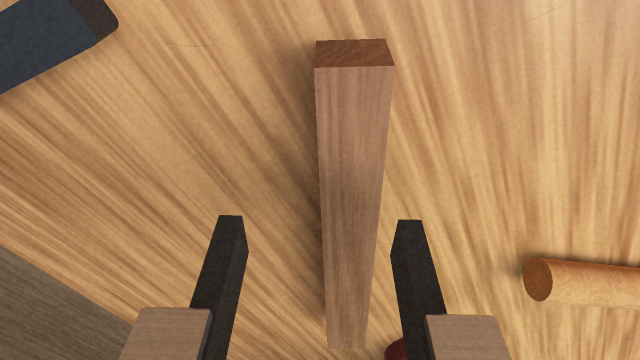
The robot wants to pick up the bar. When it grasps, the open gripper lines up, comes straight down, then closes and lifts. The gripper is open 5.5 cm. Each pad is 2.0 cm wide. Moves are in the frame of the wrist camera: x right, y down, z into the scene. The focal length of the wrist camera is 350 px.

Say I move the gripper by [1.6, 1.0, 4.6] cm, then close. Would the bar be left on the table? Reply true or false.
true

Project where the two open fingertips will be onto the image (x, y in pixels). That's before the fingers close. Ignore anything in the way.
[297, 237] and [405, 240]

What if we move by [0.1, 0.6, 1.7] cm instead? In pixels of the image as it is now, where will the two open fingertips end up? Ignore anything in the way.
[257, 239] and [386, 242]

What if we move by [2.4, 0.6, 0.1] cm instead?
[309, 246] and [455, 249]
